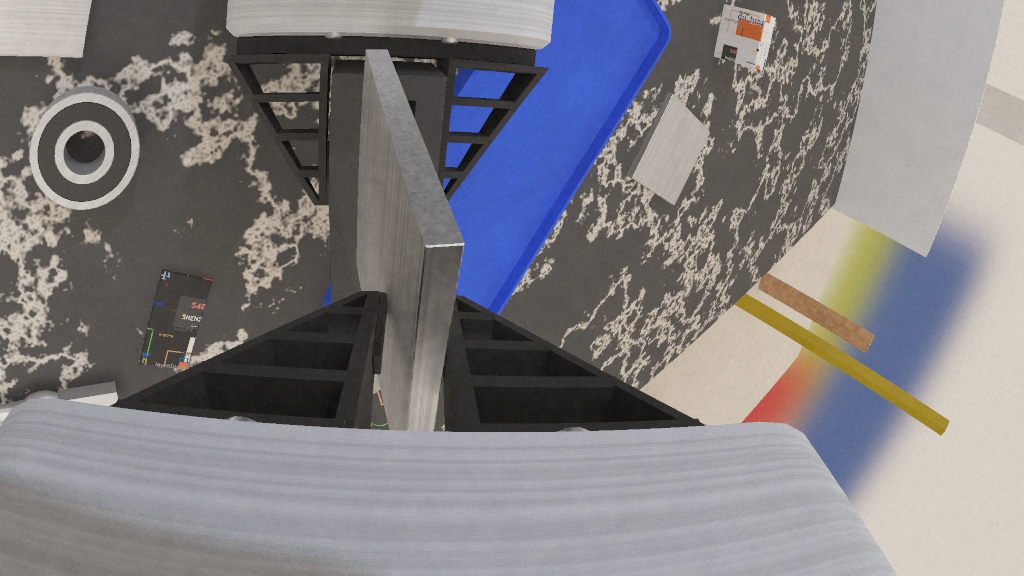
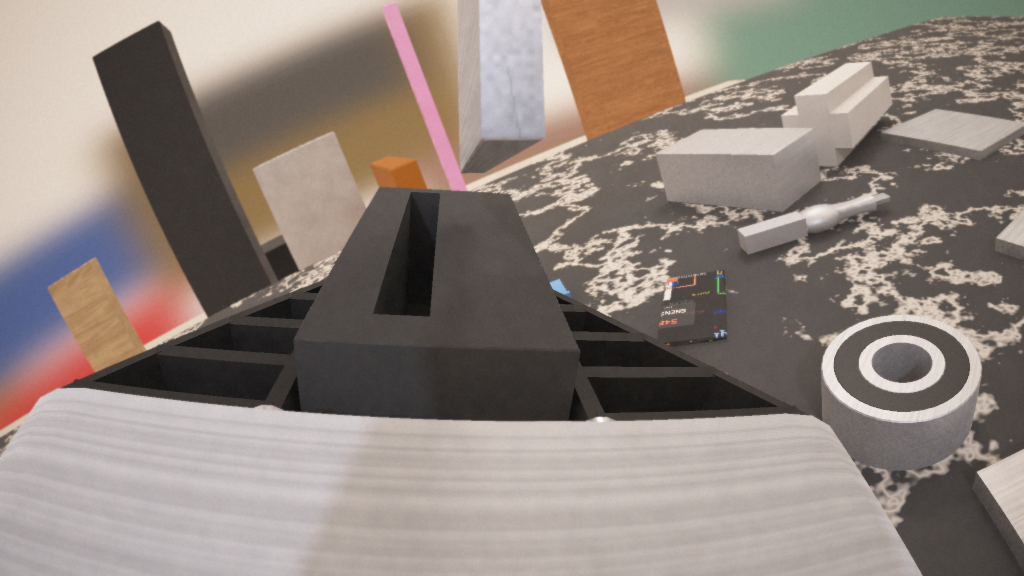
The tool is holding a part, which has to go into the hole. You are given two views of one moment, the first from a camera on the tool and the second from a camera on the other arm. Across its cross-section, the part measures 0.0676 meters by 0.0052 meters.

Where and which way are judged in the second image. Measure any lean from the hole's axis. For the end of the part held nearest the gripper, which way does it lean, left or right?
left

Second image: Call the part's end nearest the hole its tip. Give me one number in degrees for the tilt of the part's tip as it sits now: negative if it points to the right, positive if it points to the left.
-5°

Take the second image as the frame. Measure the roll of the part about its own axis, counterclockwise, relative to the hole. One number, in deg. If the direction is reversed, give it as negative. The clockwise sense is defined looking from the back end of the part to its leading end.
0

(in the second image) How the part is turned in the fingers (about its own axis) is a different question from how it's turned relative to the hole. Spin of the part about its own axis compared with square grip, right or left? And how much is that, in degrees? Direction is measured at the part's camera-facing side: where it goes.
left, 2°

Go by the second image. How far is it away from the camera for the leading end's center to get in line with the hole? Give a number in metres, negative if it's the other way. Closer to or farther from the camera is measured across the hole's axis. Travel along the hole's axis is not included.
0.0191

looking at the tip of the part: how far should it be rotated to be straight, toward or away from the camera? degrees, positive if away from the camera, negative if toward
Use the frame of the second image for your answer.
+13°

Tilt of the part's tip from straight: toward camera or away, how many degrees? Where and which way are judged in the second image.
Toward, 13°
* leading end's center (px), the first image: (368, 168)
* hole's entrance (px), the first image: (397, 209)
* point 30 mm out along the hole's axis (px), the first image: (406, 253)
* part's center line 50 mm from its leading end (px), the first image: (398, 298)
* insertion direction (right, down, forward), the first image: [-0.27, -0.51, 0.82]
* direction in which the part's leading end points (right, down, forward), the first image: [-0.32, -0.68, 0.66]
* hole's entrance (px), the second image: (417, 233)
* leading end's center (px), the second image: (484, 163)
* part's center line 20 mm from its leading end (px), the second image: (481, 30)
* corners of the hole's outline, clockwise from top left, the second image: (410, 191), (440, 193), (430, 316), (372, 313)
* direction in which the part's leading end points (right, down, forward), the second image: [0.02, 0.98, 0.17]
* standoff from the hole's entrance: 0.0170 m
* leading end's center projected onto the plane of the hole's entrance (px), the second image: (475, 273)
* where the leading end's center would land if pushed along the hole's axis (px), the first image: (366, 150)

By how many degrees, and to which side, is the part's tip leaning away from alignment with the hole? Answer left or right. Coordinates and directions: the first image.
3 degrees, left

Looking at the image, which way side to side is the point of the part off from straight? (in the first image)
Left
